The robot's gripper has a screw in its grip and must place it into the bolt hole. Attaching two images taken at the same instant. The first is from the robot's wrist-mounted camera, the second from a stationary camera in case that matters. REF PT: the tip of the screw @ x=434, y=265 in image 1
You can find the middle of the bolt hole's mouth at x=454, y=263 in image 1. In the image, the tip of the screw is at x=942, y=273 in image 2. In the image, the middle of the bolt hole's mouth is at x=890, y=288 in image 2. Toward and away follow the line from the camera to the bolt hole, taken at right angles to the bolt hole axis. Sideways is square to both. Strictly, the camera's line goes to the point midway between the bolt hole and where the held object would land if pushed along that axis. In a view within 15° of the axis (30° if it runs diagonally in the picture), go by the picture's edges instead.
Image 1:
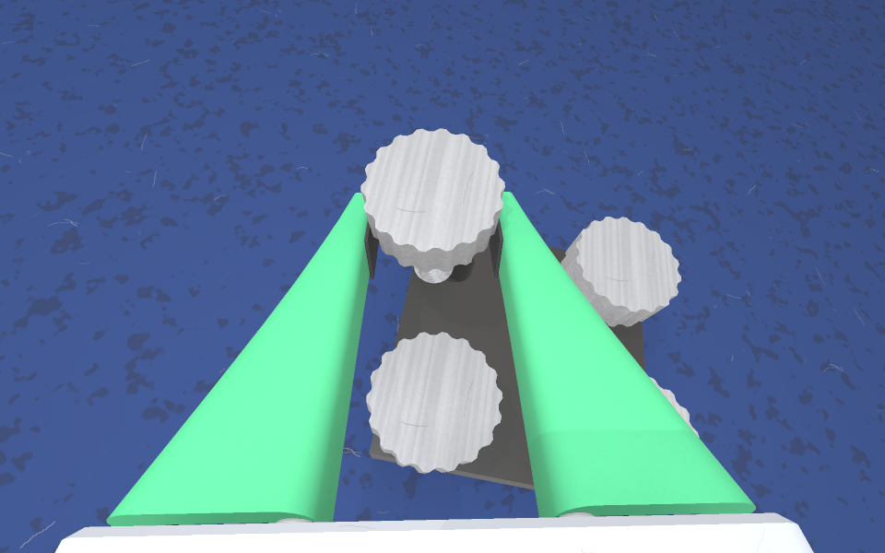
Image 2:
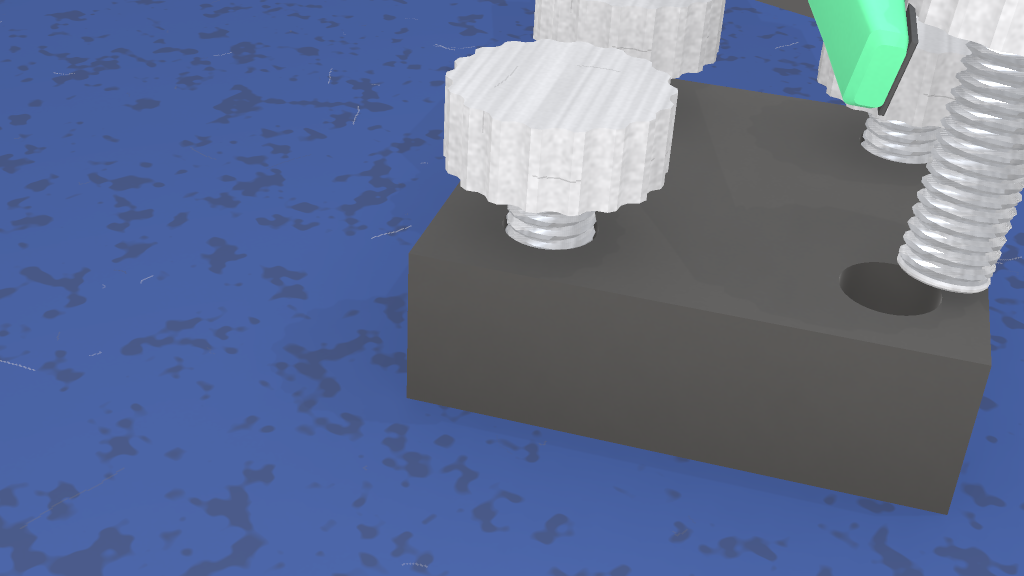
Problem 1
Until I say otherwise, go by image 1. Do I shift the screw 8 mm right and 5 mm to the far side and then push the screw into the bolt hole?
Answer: Not yet. Swing the screw's tail end 4° right and 8° to the far side, pivoting on its tip. Then make that move, and slide it straight in.
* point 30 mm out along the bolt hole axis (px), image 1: x=467, y=221
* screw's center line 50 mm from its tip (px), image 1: x=433, y=198
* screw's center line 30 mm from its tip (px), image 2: x=1000, y=103
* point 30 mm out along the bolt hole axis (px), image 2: x=929, y=123
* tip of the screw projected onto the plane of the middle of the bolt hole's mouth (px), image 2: x=938, y=284
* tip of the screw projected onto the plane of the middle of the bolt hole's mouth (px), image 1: x=433, y=268
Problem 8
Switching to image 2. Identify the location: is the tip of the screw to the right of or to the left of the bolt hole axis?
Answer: right
